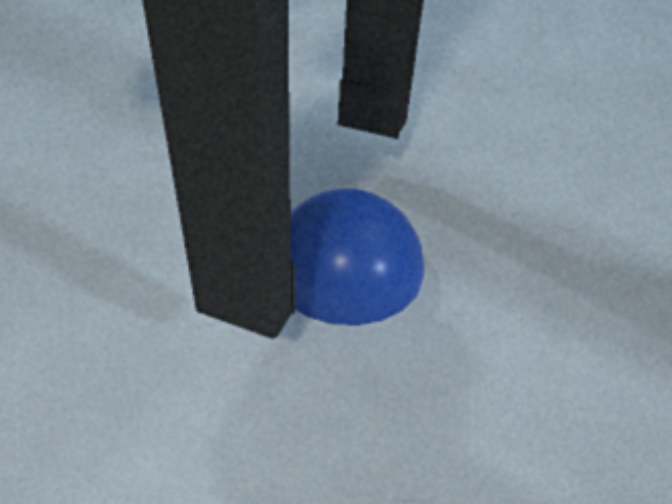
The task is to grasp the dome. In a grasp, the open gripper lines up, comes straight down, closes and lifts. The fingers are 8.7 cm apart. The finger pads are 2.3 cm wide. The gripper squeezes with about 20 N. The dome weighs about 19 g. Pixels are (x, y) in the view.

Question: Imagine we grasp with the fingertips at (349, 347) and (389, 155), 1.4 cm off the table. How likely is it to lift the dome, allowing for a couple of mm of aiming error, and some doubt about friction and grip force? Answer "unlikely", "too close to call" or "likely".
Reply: too close to call
